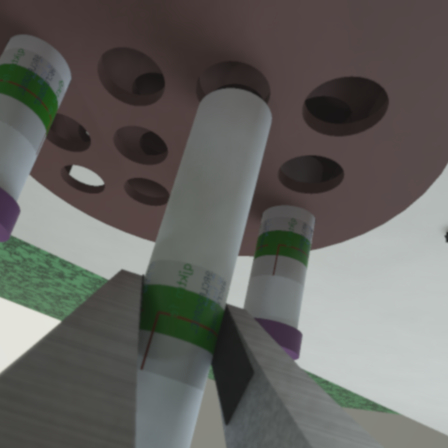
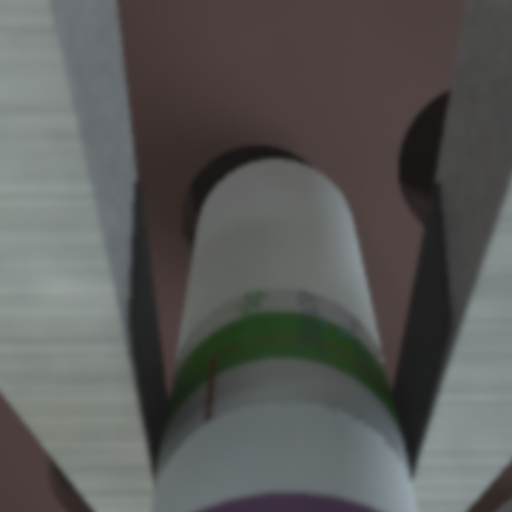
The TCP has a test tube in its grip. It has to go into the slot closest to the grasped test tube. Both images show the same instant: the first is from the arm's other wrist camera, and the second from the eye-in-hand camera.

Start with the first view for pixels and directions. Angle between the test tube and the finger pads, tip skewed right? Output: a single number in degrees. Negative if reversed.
+1
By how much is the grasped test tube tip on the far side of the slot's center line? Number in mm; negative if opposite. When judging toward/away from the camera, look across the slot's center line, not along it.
+0.5
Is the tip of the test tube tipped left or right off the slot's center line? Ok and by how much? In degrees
right, 1°
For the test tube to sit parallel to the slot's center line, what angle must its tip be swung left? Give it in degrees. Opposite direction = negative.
+1
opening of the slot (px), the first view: (232, 93)
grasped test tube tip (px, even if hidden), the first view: (234, 115)
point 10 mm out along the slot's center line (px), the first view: (226, 114)
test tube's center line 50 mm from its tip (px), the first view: (198, 239)
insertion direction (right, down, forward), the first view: [0.27, -0.91, 0.32]
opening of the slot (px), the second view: (258, 224)
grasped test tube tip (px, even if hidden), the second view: (275, 237)
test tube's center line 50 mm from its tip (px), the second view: (278, 349)
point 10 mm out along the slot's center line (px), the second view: (258, 238)
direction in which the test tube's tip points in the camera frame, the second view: [-0.01, -0.49, 0.87]
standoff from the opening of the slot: 9.0 mm
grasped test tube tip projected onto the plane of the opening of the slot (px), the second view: (274, 223)
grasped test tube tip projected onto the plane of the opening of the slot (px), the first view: (239, 95)
